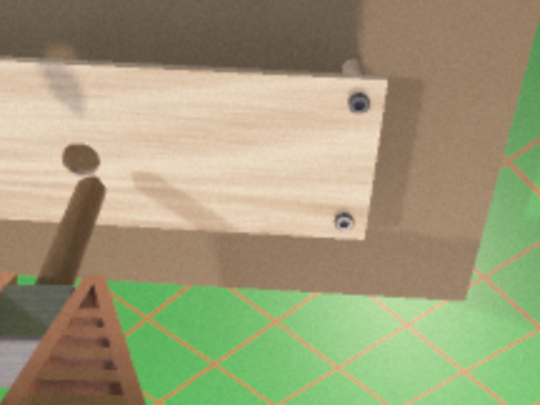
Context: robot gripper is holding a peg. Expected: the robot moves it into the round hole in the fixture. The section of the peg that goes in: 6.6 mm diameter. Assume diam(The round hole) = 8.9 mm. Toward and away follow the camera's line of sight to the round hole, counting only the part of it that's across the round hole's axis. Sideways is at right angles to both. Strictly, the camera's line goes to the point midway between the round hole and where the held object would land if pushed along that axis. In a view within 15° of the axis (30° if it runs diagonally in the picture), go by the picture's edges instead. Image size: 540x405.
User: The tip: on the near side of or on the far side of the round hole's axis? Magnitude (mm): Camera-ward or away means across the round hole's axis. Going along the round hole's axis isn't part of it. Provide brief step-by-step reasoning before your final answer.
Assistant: Tip at [95, 179], round hole at [80, 160]
Gap along the axis ≈ 9.4 mm
Pushed straight in, it lands at [105, 155]
Its miss has a component of 13.9 px to the near side
Scale that way ≈ 3.5 px/mm
Offset = 13.9 / 3.5 = 4.0 mm
Final answer: 4.0 mm to the near side
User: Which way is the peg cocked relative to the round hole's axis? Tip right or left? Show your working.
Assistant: Tip at [95, 179]
30 mm back along its center line: [57, 277]
If it were straight, that would be at [52, 274]
The difference has a component of 5.9 px right
At about 5.63 px/mm, that's 5.9 / 5.63 = 1.0 mm
Its tail end leans asin(1.0 / 30) = 2° that way, so its tip points left
Final answer: Left
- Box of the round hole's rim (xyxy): [61, 143, 99, 175]
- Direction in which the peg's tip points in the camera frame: [0.02, -0.52, 0.85]
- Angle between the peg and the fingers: 17 degrees
